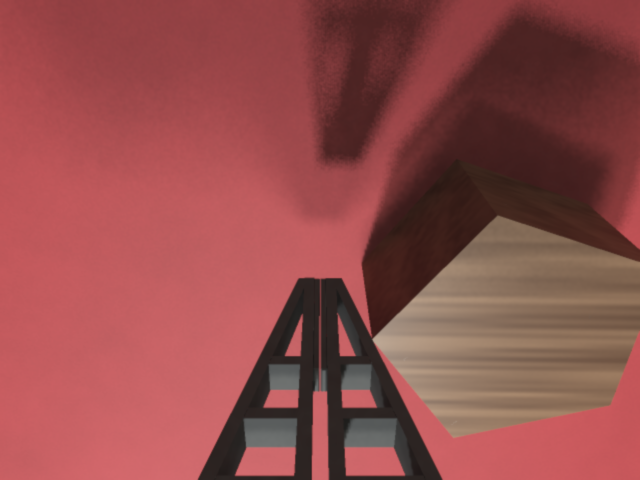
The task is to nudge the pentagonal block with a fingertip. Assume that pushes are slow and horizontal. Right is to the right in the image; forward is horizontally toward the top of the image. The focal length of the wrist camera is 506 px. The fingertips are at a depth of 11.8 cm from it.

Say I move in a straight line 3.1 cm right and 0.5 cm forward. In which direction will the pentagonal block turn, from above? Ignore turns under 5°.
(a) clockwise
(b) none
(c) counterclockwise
a
